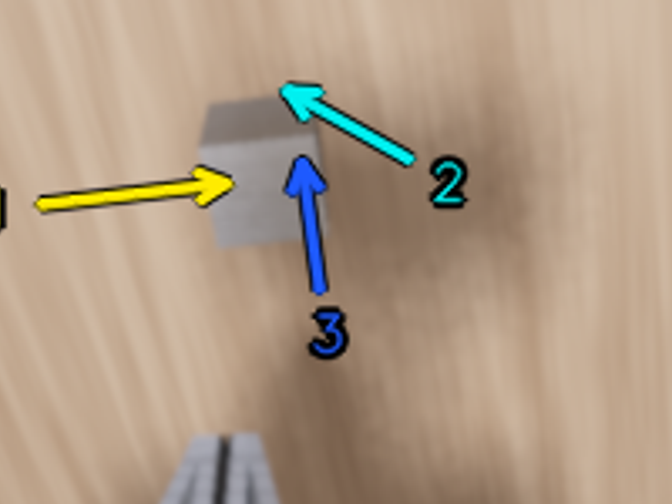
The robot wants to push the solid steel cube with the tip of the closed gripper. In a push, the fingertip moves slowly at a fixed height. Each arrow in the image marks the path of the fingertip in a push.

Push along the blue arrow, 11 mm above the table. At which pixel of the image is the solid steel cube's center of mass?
[266, 168]

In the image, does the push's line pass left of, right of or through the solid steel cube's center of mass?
Right of it

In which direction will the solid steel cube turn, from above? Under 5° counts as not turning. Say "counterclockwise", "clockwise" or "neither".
counterclockwise
